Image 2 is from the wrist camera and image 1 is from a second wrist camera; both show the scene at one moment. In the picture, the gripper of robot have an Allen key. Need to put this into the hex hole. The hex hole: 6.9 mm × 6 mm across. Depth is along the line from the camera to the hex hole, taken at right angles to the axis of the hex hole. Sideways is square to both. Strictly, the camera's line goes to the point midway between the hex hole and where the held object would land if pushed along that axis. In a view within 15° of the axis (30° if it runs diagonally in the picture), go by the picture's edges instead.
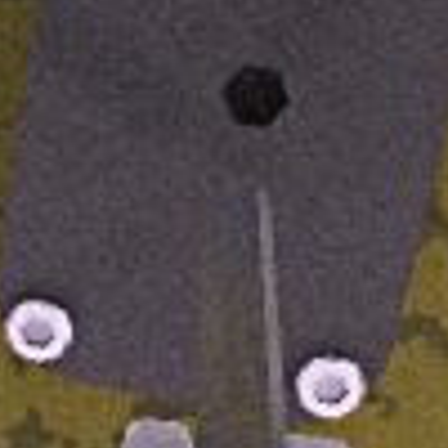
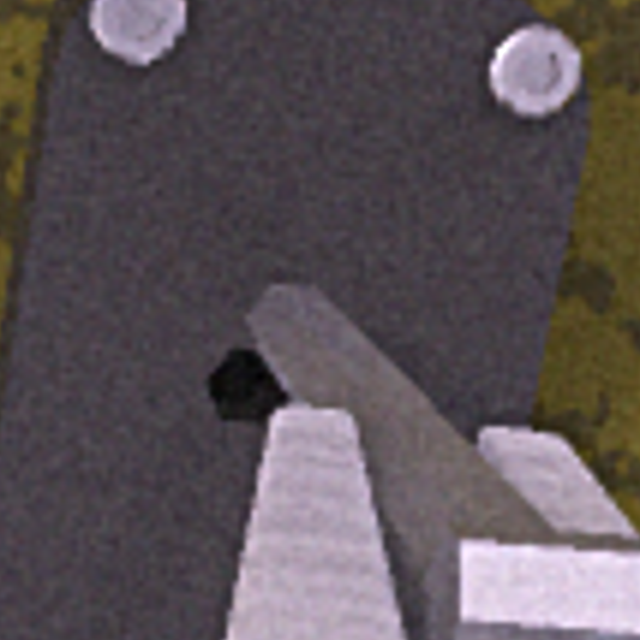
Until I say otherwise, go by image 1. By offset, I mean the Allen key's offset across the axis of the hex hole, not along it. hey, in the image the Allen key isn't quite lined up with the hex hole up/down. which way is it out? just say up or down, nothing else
down
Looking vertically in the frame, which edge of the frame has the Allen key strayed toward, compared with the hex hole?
The bottom edge
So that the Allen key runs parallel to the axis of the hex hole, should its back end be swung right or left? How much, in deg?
Left, 2°
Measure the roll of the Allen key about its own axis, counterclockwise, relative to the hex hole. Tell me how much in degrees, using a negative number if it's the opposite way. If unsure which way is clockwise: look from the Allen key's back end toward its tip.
3
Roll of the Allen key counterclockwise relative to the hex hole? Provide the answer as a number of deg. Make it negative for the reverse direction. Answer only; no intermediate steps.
3
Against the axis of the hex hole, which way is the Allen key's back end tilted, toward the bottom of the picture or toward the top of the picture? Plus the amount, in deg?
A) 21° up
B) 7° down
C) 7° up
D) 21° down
B
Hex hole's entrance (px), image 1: (255,96)
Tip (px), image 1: (235,199)
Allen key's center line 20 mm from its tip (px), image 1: (237,290)
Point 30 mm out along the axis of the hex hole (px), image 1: (253,172)
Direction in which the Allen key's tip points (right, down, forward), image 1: [0.14, -0.42, 0.90]
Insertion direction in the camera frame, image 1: [0.17, -0.30, 0.94]
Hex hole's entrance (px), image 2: (248,386)
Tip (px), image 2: (288,322)
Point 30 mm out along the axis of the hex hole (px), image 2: (314,526)
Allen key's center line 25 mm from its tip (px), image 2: (342,387)
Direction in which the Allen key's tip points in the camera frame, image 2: [-0.02, -0.11, 0.99]
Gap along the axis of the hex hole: 10 mm
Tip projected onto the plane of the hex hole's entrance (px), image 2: (268,288)
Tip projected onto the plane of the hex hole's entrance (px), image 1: (236,174)
